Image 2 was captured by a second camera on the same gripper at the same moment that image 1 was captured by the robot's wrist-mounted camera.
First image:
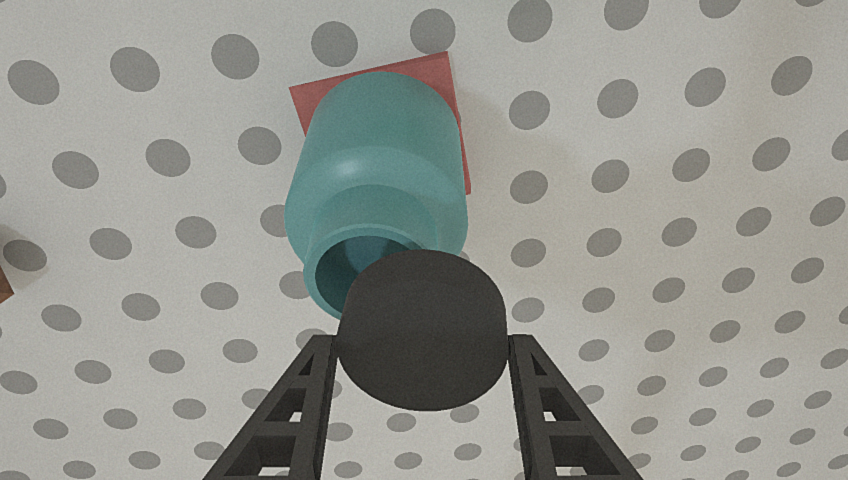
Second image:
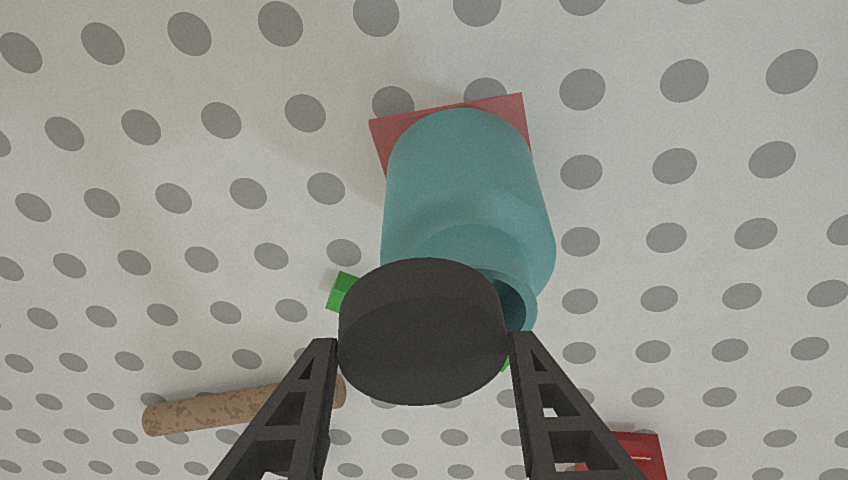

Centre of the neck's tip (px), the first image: [370, 280]
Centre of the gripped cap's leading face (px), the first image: [425, 316]
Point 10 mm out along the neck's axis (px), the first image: [367, 311]
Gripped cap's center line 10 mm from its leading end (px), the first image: [422, 346]
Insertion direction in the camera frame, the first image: [0.00, -0.60, 0.80]
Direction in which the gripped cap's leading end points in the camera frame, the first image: [0.06, -0.53, 0.85]
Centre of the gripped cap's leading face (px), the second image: [420, 315]
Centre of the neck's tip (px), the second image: [473, 316]
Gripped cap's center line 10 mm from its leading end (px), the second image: [423, 351]
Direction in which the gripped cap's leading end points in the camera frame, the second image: [-0.07, -0.66, 0.75]
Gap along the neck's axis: 5.2 mm
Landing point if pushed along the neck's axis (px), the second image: [420, 299]
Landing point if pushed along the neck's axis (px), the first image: [424, 300]
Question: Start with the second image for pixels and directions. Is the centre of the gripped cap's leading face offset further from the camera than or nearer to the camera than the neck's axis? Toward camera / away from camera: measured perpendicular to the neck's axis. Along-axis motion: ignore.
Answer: Nearer
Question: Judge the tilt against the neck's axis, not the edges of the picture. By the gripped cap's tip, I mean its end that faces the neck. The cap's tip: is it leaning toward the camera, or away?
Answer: toward
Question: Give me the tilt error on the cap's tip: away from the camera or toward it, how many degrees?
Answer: Toward the camera, 5°
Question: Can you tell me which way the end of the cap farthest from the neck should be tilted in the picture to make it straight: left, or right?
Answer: Left
